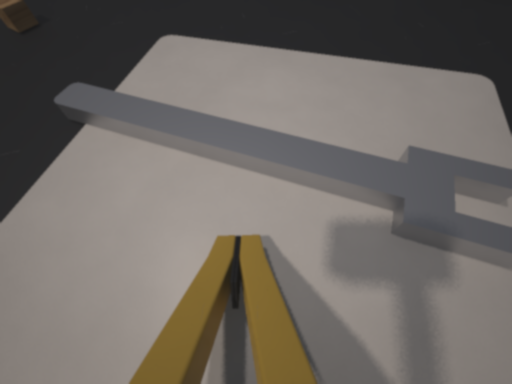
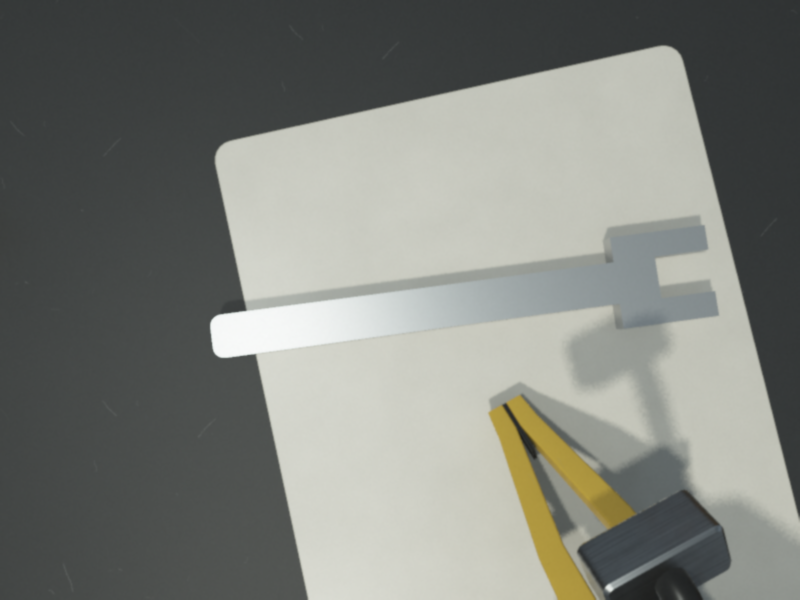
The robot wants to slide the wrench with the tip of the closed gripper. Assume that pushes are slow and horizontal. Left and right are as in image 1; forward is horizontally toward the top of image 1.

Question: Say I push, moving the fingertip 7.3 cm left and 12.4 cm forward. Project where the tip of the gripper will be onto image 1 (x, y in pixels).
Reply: [148, 92]

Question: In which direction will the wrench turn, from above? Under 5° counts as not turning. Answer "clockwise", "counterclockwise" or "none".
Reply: clockwise
